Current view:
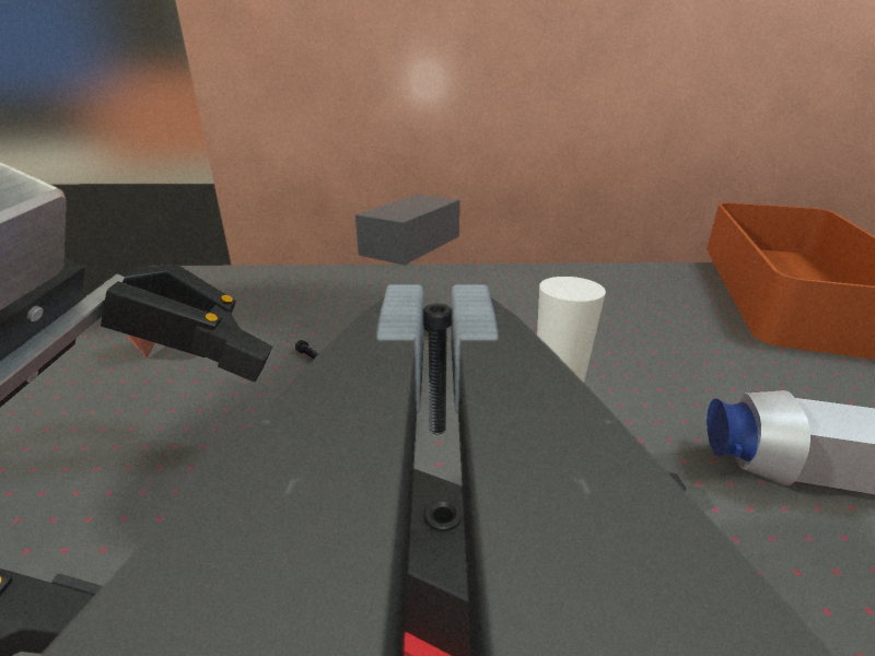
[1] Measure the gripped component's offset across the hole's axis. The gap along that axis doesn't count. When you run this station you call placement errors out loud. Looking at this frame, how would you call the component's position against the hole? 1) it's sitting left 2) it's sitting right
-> 1
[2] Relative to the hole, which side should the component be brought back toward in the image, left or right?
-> Right
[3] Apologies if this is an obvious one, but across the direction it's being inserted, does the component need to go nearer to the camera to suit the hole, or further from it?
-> nearer
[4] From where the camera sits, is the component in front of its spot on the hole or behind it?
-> behind
